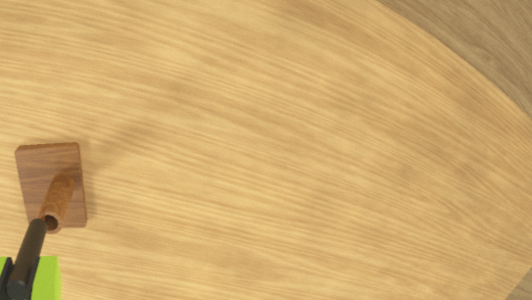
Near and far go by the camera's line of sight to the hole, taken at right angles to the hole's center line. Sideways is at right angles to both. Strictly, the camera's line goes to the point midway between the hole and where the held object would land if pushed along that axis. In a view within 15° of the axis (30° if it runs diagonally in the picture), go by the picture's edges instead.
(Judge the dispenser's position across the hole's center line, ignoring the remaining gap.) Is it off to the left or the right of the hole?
left

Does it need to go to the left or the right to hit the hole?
right

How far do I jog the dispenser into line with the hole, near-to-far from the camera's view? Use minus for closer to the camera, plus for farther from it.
+13.0 mm

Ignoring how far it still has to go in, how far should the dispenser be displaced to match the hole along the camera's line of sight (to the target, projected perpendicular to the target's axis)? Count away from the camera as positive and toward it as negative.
+13.0 mm

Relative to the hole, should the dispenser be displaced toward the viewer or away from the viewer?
Away from the viewer

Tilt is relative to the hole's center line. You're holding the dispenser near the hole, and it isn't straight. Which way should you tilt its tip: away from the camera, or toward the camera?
toward
